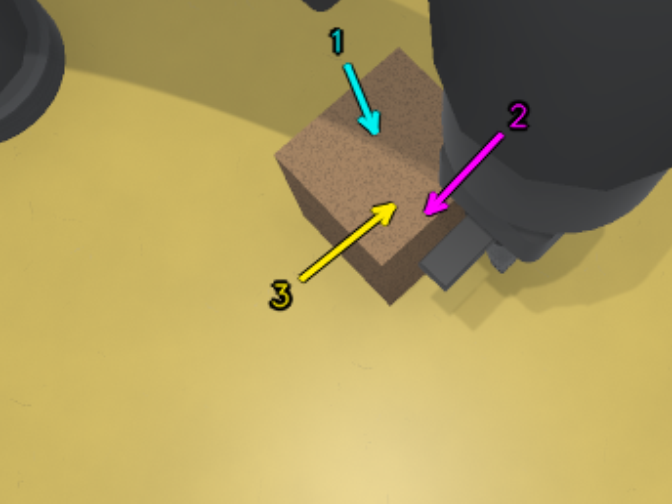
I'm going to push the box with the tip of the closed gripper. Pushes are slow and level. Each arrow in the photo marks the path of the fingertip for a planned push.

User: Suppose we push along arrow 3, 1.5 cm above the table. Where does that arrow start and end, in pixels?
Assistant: From (302, 278) to (391, 206)

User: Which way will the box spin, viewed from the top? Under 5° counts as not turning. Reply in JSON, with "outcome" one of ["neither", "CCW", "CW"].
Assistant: {"outcome": "neither"}
